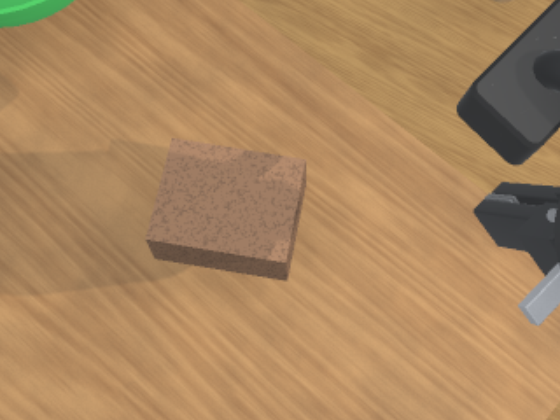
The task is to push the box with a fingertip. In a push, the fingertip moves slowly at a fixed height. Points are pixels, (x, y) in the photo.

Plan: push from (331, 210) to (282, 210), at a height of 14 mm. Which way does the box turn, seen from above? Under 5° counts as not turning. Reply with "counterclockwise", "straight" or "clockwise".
straight
